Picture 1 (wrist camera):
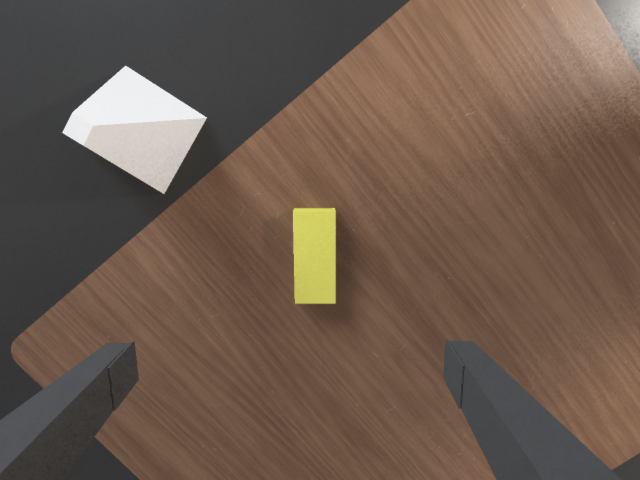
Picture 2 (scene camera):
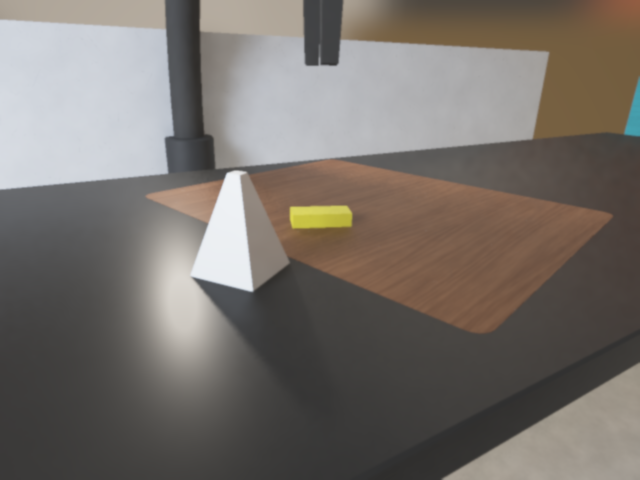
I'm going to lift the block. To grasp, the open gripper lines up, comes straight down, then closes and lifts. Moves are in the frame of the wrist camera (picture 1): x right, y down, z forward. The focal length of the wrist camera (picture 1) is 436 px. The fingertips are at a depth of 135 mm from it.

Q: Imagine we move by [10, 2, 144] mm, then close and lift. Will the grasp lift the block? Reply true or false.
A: true

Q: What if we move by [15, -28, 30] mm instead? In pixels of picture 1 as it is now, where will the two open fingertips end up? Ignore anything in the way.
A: [210, 265] and [462, 263]

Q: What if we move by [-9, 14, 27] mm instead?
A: [142, 379] and [398, 378]
